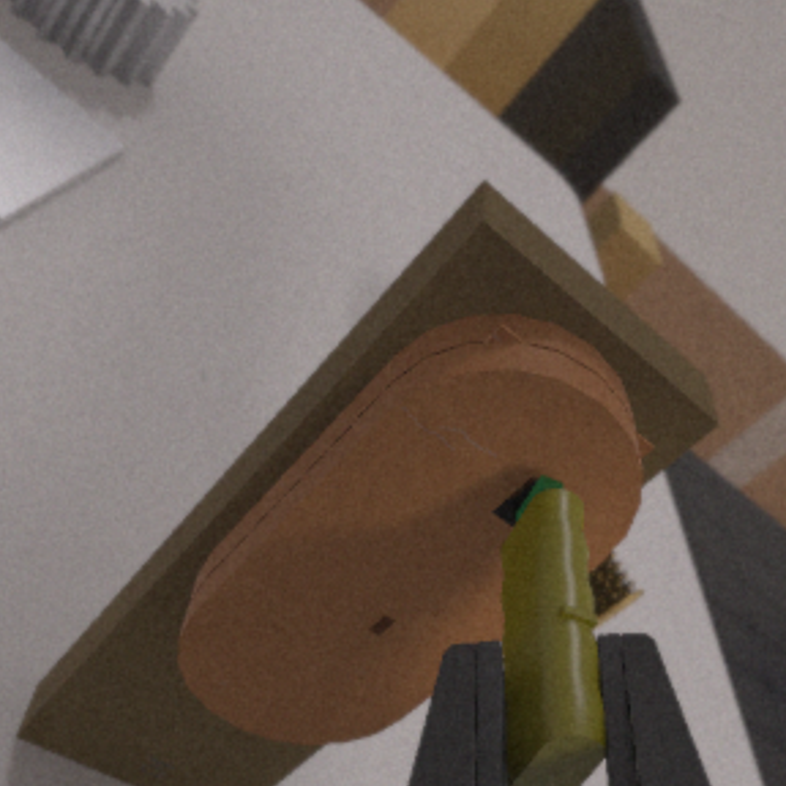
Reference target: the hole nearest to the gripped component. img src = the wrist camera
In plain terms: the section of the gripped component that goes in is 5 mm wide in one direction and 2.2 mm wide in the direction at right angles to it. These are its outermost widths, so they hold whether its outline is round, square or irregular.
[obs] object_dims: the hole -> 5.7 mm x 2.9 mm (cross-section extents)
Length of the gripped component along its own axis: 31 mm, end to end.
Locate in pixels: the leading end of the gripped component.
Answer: [539, 497]
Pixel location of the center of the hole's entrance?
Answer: [523, 502]
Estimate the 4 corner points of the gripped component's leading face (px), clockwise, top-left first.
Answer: [541, 473], [563, 481], [537, 520], [516, 512]
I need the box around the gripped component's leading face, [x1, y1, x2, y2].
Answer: [516, 473, 563, 520]
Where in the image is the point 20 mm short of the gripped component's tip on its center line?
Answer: [548, 660]
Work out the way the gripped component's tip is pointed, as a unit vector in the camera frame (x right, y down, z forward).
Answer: [-0.03, -0.70, 0.72]
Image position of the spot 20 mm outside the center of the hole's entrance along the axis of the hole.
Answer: [529, 662]
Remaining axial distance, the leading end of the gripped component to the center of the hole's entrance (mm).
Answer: 1.0 mm
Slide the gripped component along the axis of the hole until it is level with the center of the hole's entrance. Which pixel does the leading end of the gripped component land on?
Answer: [539, 490]
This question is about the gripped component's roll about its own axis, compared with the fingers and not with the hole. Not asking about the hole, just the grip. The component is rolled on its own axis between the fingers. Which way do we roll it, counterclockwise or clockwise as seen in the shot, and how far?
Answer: Counterclockwise, 30°
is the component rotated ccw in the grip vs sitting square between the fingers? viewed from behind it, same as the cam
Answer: no
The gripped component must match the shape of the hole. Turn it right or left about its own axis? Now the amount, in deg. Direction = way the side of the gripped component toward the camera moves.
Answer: 16° right
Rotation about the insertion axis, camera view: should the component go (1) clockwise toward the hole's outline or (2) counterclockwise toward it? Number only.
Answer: 1
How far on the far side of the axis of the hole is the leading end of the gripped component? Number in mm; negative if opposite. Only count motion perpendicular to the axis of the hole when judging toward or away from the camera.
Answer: -1.3
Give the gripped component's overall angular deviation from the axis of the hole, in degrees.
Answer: 0
